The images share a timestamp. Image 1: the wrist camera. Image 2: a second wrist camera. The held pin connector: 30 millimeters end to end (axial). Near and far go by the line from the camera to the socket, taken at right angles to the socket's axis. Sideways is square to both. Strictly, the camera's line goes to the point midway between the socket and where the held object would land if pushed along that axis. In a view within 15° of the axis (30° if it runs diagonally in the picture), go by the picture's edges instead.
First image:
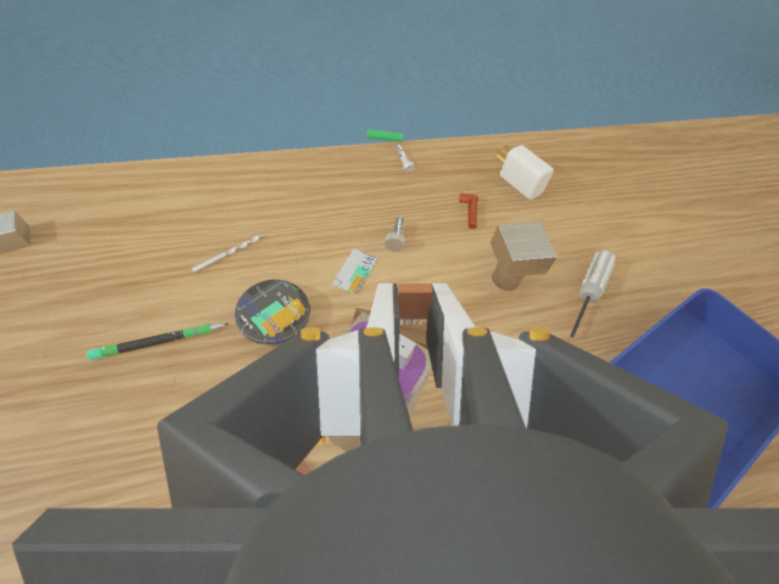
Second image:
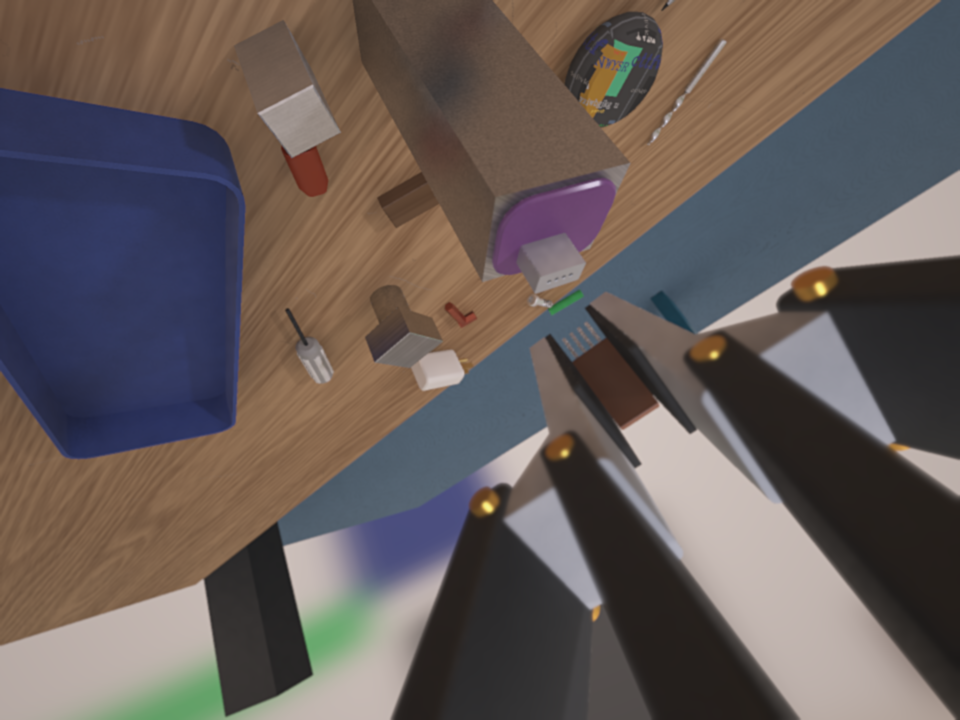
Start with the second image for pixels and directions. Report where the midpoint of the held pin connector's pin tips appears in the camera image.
[574, 331]

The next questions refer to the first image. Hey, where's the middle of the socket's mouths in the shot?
[395, 341]

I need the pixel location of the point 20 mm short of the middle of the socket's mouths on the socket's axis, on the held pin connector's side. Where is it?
[400, 318]

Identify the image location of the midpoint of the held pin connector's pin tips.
[411, 323]

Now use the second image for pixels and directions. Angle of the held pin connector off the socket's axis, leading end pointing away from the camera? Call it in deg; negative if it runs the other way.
6

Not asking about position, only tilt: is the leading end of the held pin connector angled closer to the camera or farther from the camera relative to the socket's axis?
Farther

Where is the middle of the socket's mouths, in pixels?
[560, 278]

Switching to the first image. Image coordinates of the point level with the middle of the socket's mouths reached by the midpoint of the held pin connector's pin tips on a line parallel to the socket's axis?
[406, 342]

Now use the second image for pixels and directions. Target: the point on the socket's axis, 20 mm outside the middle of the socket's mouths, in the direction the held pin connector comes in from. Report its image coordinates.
[594, 332]

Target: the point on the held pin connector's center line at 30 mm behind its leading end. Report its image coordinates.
[640, 417]

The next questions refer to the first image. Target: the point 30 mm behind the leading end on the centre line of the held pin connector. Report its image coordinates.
[415, 287]

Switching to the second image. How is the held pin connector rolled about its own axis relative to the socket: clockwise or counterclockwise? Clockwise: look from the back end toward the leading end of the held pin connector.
Counterclockwise

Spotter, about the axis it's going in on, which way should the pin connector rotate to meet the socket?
Clockwise

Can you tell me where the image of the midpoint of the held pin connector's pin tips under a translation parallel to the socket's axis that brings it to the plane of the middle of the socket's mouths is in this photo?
[546, 286]

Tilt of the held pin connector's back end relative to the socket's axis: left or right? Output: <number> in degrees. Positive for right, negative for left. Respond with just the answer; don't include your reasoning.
5

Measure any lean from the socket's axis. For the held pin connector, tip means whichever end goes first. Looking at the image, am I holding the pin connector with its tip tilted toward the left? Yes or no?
Yes

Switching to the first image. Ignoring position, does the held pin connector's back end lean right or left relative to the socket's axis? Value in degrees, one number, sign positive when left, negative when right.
3

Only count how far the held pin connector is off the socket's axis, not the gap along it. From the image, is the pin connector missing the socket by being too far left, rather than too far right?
No

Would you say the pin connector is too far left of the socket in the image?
No
